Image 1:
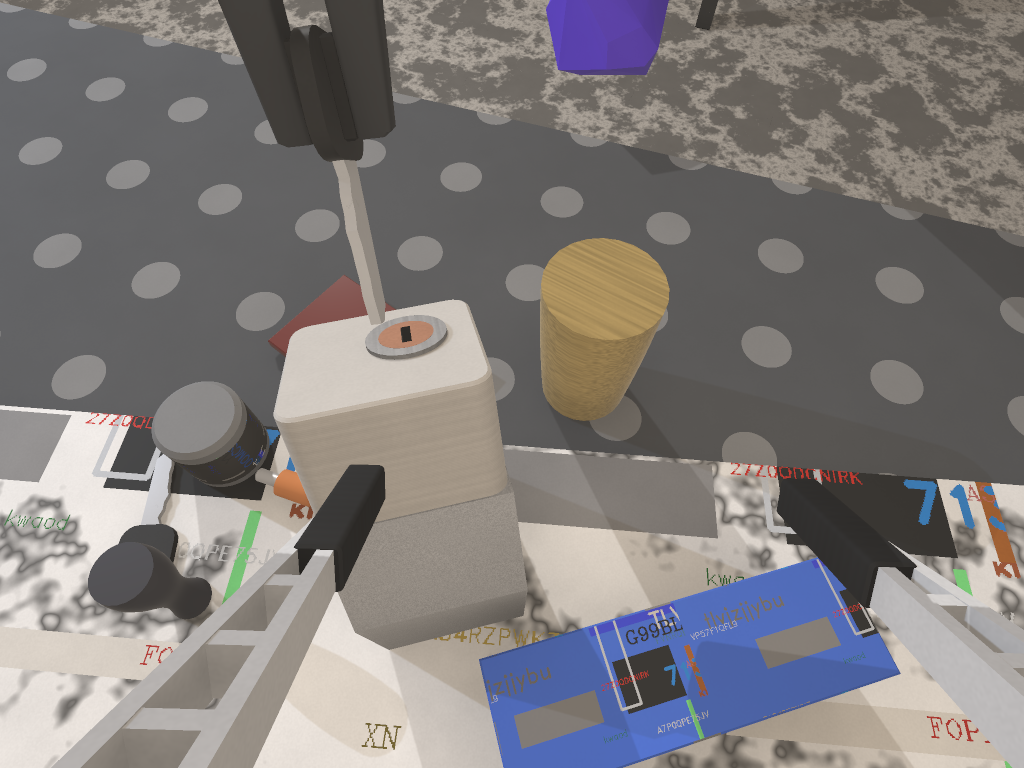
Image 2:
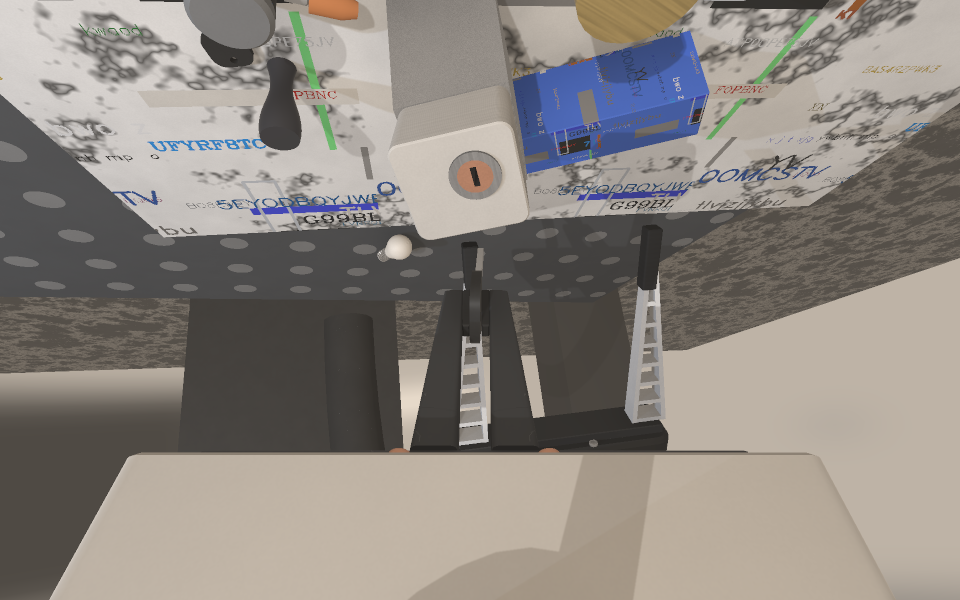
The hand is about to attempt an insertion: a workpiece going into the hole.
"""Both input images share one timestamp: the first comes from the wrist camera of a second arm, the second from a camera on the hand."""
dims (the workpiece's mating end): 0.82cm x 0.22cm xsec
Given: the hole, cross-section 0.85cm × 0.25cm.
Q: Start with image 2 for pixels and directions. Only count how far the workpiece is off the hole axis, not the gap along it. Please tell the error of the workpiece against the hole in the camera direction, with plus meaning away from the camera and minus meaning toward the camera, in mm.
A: +26 mm
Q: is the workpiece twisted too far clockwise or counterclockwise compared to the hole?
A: clockwise
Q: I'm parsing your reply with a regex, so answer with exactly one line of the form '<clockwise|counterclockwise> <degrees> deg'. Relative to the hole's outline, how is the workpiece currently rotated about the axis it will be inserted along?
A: clockwise 13.6 deg
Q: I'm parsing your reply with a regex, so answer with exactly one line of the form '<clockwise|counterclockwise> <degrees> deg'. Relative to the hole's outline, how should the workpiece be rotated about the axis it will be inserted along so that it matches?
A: counterclockwise 13.6 deg
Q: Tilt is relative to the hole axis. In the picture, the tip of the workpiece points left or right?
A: right
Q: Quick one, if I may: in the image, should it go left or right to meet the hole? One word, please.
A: left
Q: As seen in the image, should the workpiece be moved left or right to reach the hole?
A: Left
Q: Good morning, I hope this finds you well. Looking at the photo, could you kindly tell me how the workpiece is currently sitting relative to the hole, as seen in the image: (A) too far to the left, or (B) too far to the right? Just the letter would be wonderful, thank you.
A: B
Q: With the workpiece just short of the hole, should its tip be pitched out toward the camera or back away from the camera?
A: Out toward the camera
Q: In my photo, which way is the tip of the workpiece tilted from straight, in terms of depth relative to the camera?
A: Away from the camera
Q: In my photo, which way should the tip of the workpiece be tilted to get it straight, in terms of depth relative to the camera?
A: Toward the camera
